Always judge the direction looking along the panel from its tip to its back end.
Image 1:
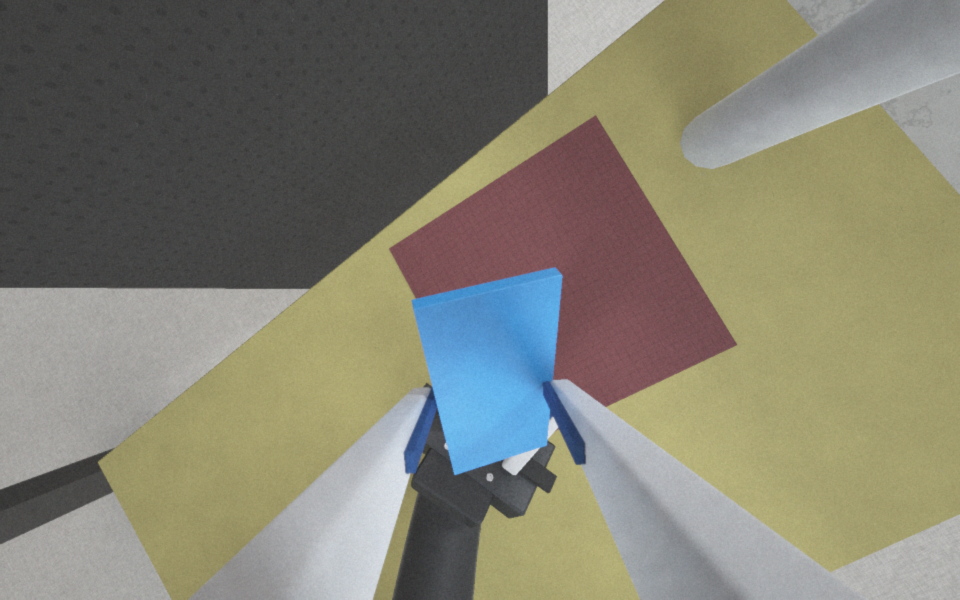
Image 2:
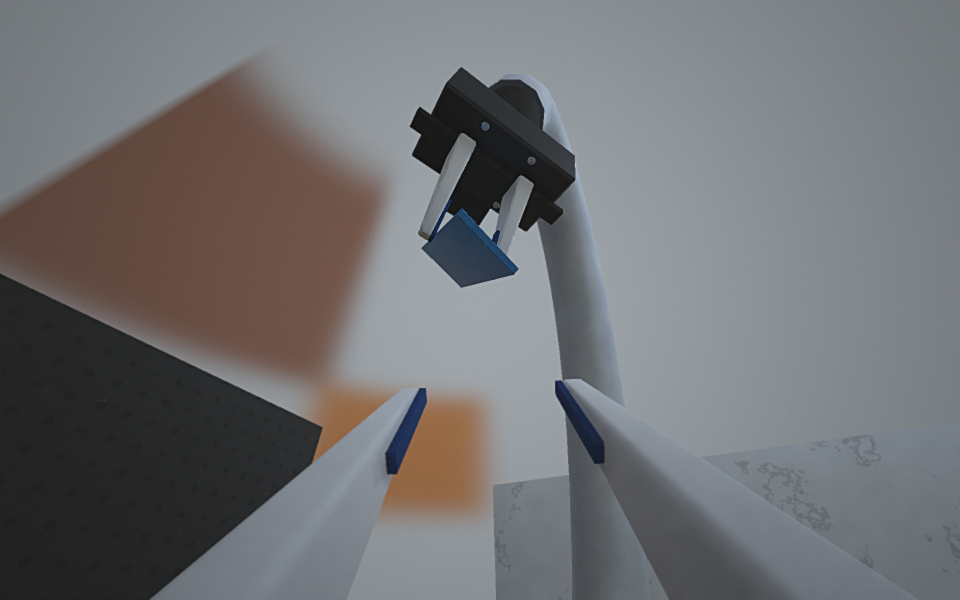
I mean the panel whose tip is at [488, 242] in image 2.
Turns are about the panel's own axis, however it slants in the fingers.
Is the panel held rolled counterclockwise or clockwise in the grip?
clockwise

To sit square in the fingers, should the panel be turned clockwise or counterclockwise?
counterclockwise
